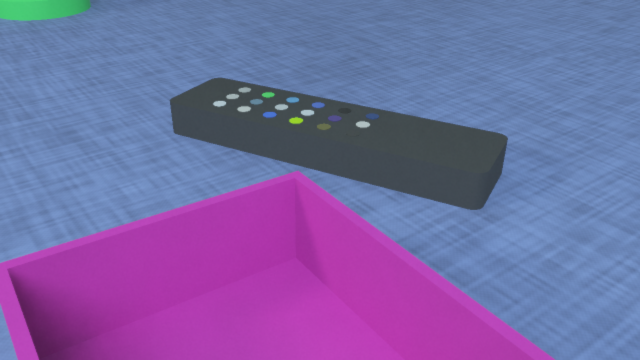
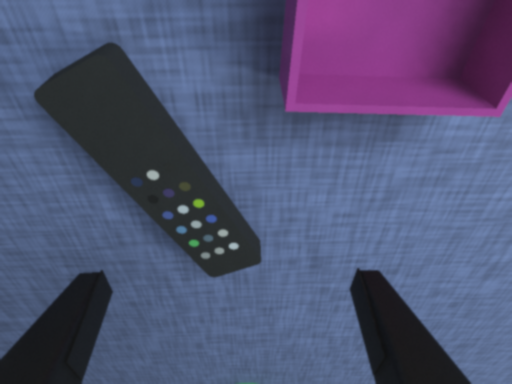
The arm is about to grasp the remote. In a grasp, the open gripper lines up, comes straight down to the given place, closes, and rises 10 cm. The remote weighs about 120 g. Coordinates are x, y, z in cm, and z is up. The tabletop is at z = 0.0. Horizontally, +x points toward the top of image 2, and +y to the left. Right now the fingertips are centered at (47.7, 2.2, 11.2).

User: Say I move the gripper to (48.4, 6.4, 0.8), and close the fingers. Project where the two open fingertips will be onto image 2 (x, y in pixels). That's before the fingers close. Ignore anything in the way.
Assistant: (85, 114) and (234, 114)

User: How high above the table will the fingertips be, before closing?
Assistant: 0.8 cm

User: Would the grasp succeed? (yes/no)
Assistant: no

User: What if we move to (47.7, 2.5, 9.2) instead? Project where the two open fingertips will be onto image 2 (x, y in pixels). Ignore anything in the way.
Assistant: (115, 235) and (330, 234)

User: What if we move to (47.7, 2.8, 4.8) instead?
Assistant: (135, 167) and (307, 167)
